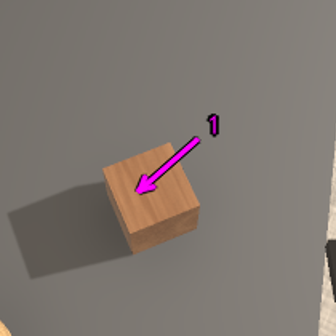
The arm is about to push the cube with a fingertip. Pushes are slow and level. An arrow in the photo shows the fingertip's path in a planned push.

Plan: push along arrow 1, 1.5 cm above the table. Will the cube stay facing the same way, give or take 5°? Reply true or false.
false
